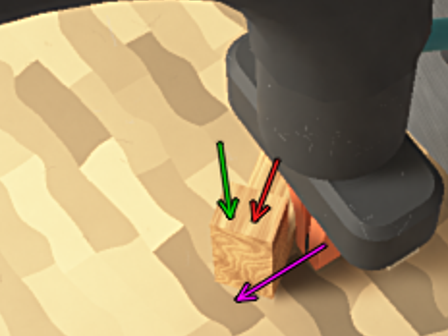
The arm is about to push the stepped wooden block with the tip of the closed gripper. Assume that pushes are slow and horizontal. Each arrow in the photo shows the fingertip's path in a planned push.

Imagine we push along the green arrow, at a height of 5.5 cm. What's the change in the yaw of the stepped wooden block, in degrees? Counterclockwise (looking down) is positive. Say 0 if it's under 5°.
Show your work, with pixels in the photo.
The push goes from (219, 143) to (230, 216).
In the photo, it goes mostly down.
The center of mass is at (260, 224). Projected to the push's height, it's at (259, 198).
The push's line passes left of the center of mass.
Pushing down, left of the center of mass, turns it counterclockwise.
Answer: 31
